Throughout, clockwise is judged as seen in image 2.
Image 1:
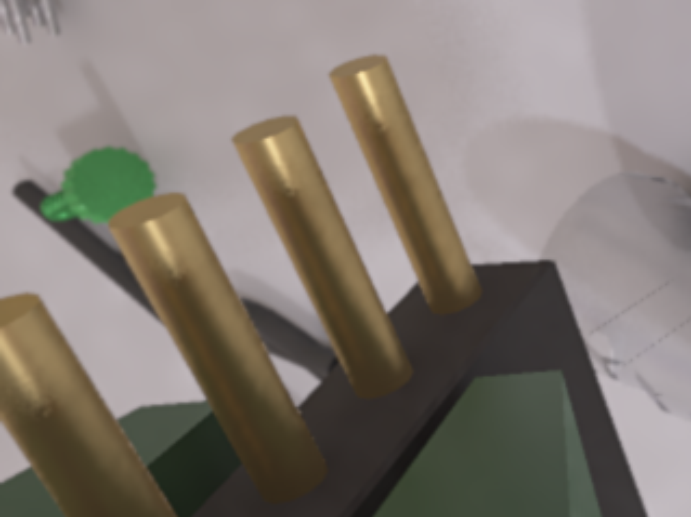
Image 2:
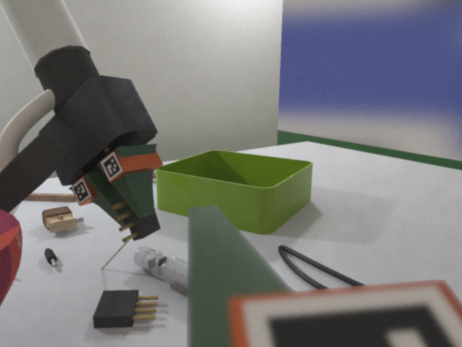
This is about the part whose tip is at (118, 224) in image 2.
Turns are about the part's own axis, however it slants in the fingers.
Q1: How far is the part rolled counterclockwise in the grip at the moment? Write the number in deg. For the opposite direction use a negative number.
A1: -14
